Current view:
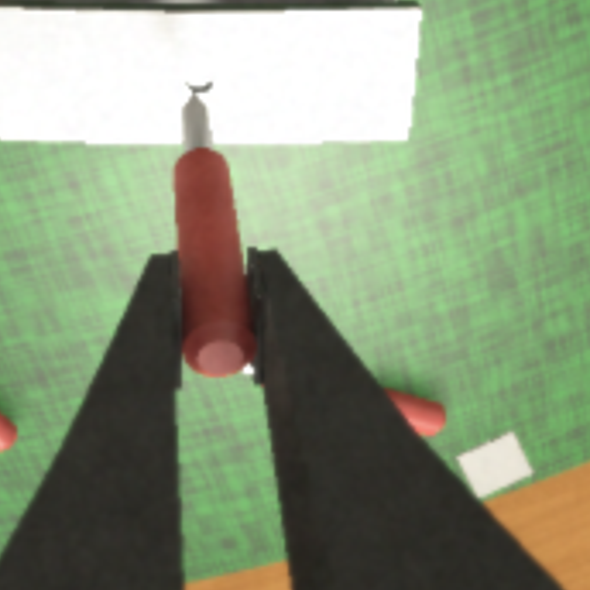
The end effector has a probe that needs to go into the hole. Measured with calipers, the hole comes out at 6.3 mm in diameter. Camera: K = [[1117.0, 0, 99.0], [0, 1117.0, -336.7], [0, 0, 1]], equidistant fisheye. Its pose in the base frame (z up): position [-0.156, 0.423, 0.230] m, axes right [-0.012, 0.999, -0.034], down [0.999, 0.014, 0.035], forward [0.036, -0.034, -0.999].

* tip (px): (192,94)
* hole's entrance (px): (199,81)
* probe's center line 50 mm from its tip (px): (205,212)
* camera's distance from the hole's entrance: 24.4 cm
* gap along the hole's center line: 6.6 mm
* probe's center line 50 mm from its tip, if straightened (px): (205,212)
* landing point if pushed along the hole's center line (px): (191,82)
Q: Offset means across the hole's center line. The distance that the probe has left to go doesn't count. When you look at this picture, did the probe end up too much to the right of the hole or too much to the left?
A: left
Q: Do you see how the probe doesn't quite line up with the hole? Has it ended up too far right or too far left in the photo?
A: It's ended up too far left.
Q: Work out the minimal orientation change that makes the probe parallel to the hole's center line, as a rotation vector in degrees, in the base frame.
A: [0, 0, 0]
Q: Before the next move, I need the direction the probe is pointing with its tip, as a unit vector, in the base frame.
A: [0.00, 0.00, -1.00]
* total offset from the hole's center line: 1.8 mm
